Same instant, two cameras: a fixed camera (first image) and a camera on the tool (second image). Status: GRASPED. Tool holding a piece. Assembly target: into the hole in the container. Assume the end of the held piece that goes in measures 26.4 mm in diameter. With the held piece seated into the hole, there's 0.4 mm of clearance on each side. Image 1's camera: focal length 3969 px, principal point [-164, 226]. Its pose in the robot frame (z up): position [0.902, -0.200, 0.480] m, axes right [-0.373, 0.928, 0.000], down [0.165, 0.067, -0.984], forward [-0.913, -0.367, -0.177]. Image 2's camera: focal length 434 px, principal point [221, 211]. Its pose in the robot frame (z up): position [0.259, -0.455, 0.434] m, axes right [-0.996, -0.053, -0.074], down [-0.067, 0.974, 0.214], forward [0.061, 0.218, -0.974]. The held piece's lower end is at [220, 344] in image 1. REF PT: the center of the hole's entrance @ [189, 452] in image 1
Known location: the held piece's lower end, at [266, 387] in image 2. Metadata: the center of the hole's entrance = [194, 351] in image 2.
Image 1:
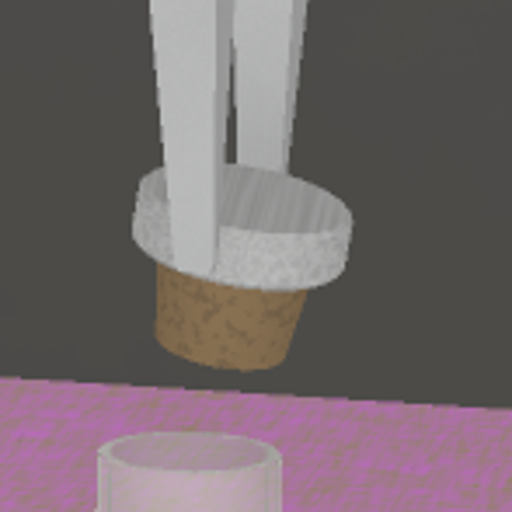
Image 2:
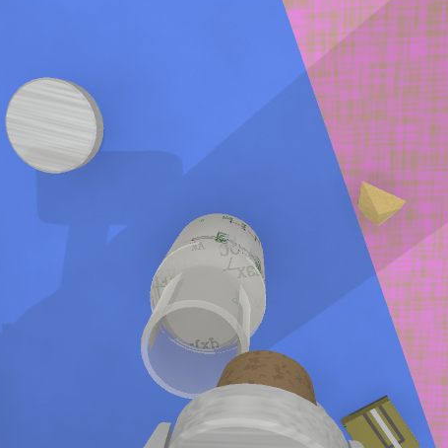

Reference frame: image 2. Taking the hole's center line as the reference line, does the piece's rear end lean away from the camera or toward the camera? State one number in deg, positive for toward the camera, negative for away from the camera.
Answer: -11
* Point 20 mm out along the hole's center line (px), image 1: [191, 336]
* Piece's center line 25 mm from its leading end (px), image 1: [244, 210]
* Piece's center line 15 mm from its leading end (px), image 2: [260, 439]
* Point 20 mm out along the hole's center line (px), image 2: [182, 395]
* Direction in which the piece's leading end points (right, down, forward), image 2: [0.18, -0.38, 0.91]
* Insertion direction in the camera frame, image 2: [0.07, -0.21, 0.97]
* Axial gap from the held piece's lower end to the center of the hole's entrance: 14.6 mm
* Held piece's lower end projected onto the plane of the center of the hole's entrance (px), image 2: [265, 355]
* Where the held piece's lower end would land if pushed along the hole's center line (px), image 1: [218, 426]
